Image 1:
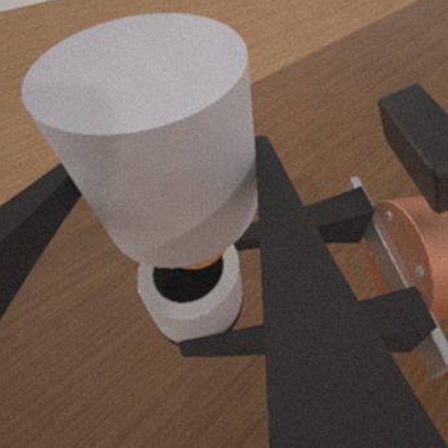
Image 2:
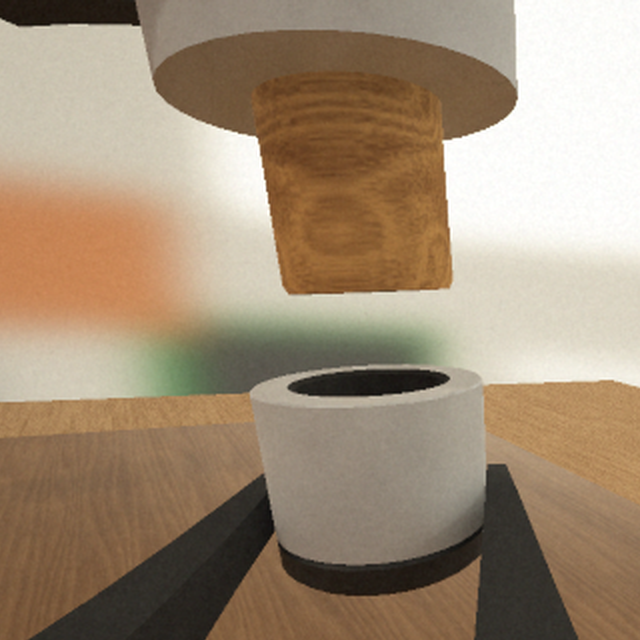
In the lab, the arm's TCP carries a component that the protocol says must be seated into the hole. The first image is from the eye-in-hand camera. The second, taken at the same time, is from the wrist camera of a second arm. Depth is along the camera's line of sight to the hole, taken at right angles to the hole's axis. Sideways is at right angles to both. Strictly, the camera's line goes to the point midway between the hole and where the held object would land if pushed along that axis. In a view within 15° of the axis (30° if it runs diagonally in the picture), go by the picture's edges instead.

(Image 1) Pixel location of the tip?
(197, 237)

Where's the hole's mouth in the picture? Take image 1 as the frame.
(188, 267)

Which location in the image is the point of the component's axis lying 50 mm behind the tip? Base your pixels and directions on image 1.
(171, 158)

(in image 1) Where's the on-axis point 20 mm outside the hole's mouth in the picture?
(180, 244)

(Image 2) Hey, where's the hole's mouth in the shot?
(371, 381)

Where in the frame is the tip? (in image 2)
(371, 291)

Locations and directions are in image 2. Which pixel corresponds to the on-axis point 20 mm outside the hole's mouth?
(359, 275)

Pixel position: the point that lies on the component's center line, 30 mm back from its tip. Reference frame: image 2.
(348, 96)

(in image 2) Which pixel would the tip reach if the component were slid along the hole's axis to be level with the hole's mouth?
(381, 386)

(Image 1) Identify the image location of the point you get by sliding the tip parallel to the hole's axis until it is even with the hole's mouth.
(202, 257)

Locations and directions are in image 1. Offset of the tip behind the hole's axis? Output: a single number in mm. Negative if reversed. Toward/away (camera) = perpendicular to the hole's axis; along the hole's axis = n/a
2.2

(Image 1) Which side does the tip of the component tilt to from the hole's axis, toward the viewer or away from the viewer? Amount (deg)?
away, 1°

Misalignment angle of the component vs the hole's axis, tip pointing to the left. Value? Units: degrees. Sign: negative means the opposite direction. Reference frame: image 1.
-2

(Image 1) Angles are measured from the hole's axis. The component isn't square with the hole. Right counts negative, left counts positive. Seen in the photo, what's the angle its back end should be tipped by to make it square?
-2°

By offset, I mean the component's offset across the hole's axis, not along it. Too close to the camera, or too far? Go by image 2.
Too close.
